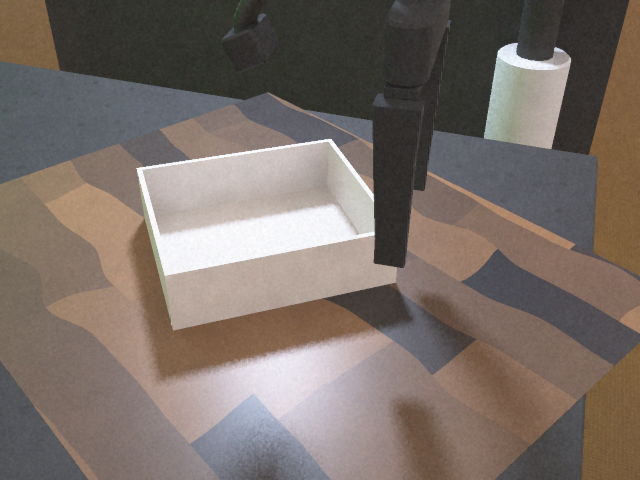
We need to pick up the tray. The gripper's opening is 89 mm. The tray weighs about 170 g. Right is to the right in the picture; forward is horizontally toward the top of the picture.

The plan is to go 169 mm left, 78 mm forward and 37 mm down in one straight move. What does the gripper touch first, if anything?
The tray
